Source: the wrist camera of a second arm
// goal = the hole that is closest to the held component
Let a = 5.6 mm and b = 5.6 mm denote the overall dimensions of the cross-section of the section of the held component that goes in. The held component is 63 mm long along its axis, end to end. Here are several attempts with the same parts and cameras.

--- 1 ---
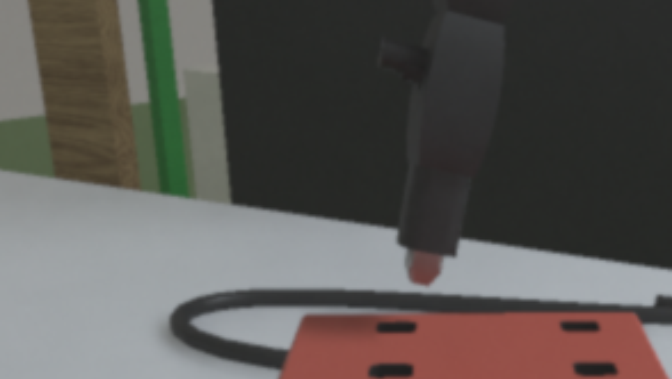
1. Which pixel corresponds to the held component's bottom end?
(419,283)

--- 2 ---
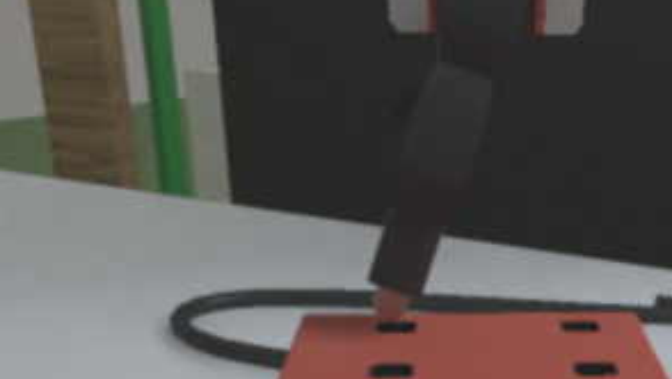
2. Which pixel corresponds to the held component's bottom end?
(384,318)

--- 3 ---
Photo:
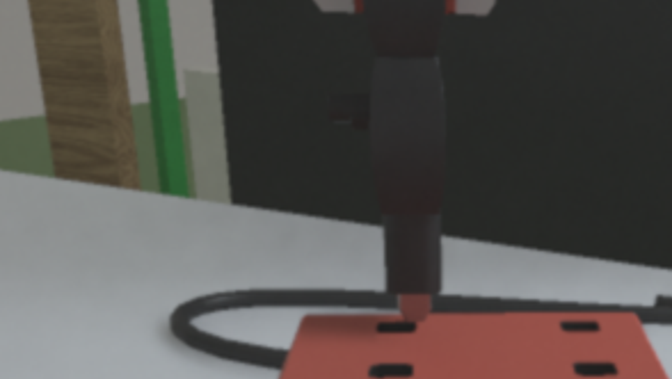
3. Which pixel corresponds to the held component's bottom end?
(415,320)

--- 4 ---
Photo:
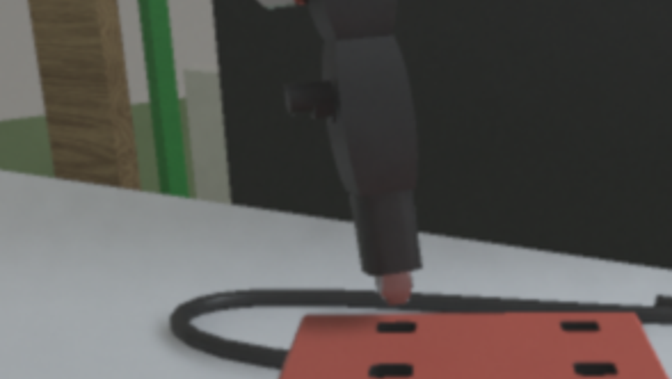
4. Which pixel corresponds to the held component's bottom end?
(396,302)
